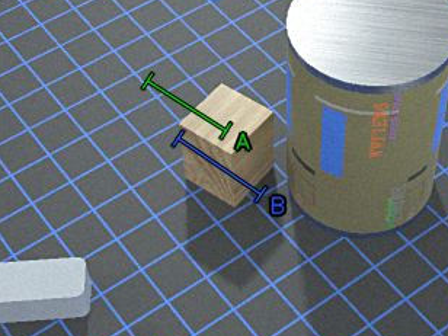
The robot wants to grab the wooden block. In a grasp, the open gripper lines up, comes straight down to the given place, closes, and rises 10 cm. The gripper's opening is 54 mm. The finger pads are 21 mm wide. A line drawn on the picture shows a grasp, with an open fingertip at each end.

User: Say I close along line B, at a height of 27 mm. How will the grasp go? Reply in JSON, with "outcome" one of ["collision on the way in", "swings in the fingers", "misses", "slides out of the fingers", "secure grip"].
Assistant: {"outcome": "secure grip"}
